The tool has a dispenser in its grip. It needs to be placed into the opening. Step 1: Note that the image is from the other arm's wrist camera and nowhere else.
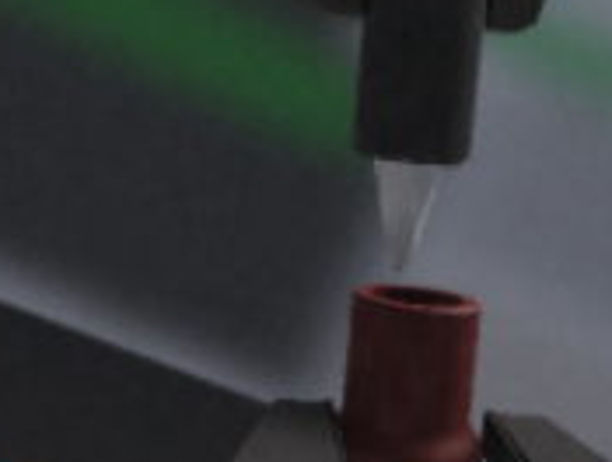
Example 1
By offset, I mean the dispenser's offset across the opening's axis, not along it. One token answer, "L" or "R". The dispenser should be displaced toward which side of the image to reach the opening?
R
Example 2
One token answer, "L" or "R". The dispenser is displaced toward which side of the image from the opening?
L
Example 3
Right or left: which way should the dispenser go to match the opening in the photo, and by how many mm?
Right, 2.7 mm
